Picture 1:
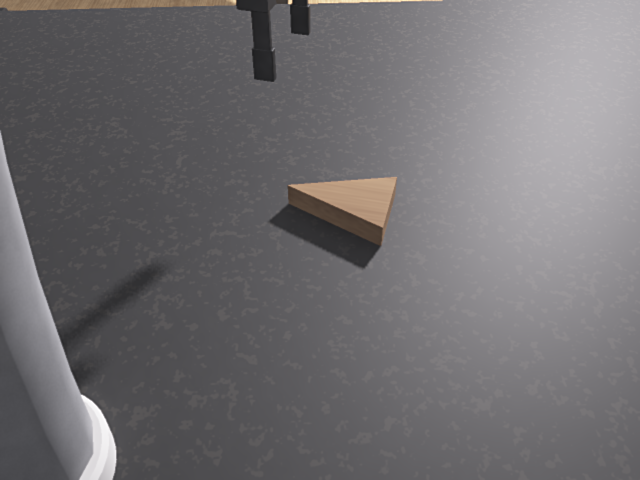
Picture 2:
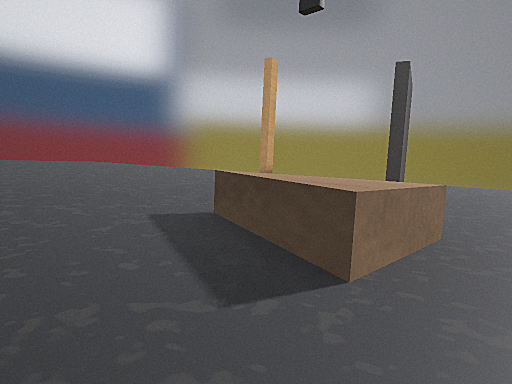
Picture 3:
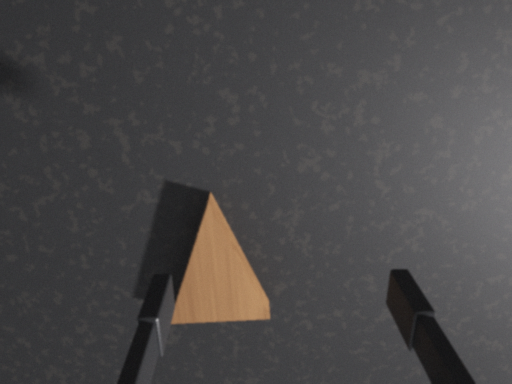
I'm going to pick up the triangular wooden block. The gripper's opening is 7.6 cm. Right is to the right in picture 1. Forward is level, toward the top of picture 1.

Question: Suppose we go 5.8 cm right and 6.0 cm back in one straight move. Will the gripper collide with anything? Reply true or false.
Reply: false
